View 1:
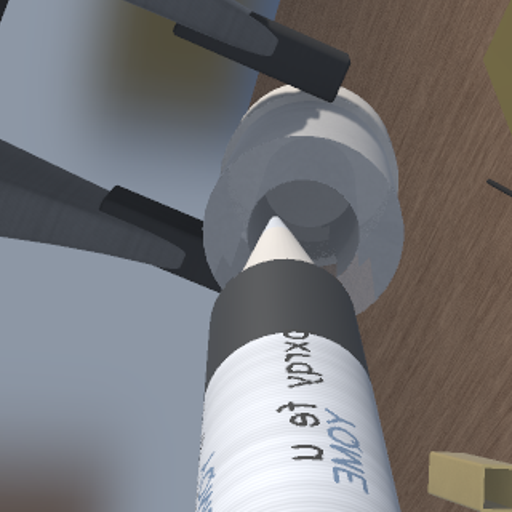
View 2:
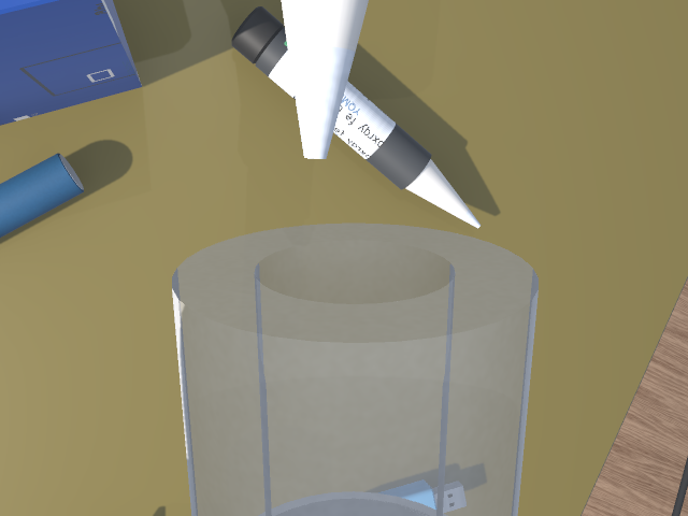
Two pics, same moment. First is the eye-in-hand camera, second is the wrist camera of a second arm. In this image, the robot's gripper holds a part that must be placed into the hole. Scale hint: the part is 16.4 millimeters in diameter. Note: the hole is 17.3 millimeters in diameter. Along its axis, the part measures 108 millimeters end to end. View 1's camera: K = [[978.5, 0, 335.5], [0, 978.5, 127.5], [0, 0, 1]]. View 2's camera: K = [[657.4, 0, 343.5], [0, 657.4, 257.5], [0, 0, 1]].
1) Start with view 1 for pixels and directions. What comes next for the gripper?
Tilt the part's back end 6° left and 6° toward the camera, pivoting on its leading end. Move the part 4.4 mm right and 4.2 mm away from the camera. Then slide it straight in.
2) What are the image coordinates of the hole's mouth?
[303, 234]
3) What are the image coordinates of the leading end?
[275, 222]
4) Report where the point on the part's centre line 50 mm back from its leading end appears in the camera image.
[290, 421]
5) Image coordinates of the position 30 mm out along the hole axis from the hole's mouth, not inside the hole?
[295, 302]
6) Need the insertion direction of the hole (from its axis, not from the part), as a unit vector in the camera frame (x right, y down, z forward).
[0.00, -0.17, 0.98]
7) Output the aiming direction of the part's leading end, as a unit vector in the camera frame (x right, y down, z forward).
[-0.09, -0.28, 0.96]
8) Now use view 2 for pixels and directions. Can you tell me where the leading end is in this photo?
[315, 158]
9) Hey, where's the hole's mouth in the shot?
[354, 267]
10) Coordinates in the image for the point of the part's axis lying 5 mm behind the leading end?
[319, 89]
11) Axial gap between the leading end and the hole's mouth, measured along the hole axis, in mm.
10.3 mm
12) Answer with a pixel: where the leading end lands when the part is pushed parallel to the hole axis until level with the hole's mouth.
[317, 288]
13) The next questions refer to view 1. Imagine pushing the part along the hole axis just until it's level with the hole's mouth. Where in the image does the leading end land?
[279, 203]
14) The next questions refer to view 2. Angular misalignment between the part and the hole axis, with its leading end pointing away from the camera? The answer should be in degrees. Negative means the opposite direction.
-7
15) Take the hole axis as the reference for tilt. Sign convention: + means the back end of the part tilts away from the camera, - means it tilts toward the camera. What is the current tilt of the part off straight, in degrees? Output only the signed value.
+7
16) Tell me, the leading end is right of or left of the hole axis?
left
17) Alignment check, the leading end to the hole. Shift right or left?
right
